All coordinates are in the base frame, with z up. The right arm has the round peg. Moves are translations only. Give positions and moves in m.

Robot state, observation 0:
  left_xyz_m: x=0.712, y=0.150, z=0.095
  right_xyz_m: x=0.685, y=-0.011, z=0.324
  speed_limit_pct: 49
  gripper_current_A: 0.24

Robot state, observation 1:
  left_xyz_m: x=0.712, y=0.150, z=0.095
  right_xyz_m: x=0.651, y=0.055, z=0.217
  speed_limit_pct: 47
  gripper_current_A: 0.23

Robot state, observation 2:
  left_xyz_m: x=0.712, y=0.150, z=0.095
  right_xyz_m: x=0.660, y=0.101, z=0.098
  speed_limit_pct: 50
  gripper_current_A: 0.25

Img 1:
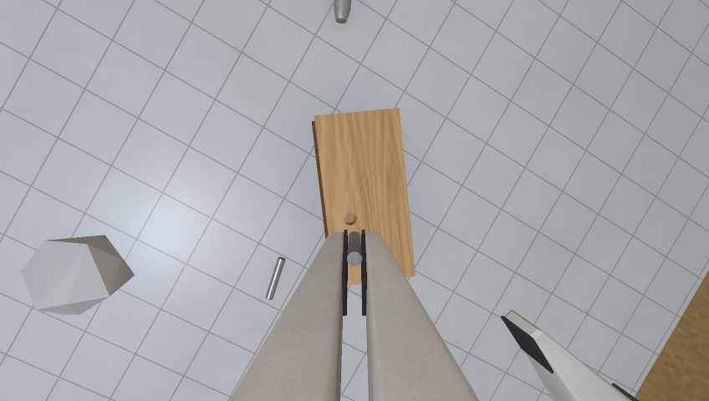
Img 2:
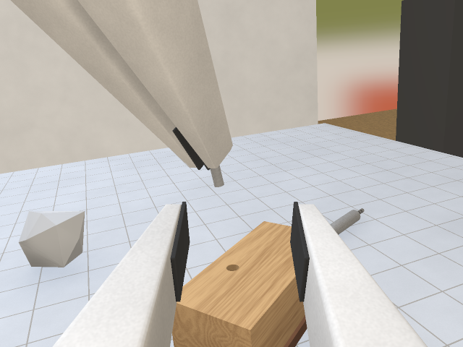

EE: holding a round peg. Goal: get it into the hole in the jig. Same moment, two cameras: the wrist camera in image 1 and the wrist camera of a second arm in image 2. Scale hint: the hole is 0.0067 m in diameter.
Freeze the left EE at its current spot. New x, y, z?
x=0.712, y=0.150, z=0.095

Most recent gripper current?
0.25 A

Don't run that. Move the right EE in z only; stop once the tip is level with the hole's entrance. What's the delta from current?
x=0.000, y=0.000, z=-0.047
